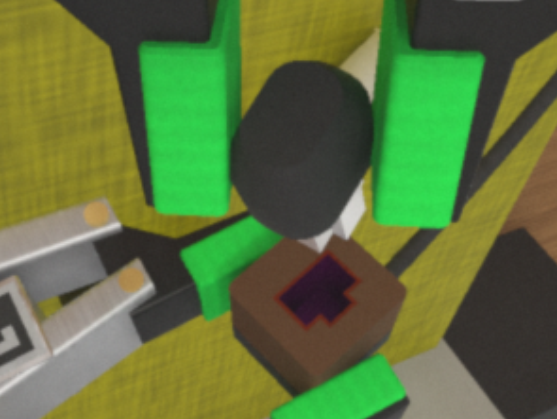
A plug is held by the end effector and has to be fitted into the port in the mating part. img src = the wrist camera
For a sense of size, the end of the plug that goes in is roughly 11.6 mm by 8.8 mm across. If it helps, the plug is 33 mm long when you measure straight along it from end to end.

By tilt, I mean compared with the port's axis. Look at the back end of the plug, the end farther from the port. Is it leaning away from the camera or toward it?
Toward it
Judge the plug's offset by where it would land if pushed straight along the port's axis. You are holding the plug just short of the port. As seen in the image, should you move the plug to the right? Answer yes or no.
Yes
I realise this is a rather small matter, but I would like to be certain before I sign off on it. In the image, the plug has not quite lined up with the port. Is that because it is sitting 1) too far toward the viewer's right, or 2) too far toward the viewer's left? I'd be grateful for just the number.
2
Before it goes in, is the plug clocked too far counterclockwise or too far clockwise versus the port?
counterclockwise
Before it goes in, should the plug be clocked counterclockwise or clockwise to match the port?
clockwise
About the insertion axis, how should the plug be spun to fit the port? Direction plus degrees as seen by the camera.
CW 14°
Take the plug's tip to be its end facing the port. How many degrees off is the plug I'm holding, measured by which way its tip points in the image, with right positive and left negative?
8°
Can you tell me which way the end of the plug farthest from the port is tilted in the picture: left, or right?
Left
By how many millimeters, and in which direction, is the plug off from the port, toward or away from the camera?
1 mm away from the camera
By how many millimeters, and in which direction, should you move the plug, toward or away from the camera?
1 mm toward the camera
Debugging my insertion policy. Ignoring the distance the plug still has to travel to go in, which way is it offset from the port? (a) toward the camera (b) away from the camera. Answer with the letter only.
b
